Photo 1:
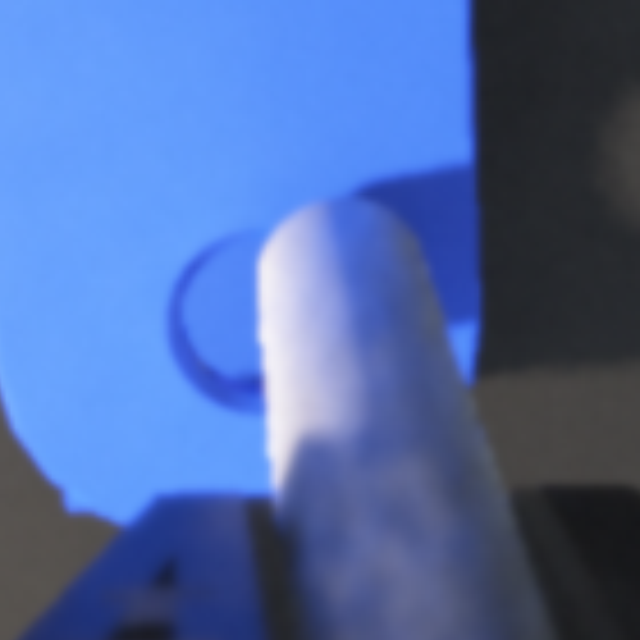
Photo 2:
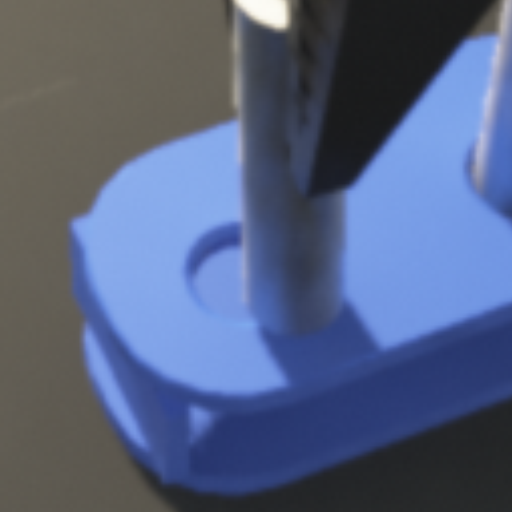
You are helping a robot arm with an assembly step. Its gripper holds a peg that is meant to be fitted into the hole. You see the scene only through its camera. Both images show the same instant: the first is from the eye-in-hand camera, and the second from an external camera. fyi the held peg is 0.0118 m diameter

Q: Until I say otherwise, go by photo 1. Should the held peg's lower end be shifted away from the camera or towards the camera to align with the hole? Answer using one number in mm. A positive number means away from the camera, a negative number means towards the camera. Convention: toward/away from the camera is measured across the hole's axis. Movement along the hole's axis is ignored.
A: 3

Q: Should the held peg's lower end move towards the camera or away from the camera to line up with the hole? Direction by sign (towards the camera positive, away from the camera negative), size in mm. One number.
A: -3

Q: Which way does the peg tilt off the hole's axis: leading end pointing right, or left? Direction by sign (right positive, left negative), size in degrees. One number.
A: 1

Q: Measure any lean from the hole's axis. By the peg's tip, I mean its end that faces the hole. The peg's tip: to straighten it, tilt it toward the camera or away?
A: Away, by 3°.

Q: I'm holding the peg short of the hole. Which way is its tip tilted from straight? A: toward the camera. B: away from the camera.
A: A

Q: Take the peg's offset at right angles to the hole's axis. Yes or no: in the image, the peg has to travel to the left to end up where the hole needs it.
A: Yes

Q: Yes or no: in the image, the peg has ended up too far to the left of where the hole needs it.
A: No
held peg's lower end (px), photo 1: (341, 278)
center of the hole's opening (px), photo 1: (263, 323)
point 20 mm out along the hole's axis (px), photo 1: (276, 420)
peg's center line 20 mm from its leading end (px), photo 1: (364, 388)
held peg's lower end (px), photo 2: (294, 292)
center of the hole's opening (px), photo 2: (245, 272)
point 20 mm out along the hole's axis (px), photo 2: (252, 179)
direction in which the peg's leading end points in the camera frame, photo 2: [0.06, 0.62, 0.78]
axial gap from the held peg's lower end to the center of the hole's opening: 2 mm
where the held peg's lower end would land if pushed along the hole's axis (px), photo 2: (293, 302)
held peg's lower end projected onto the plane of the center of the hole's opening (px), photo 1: (339, 269)
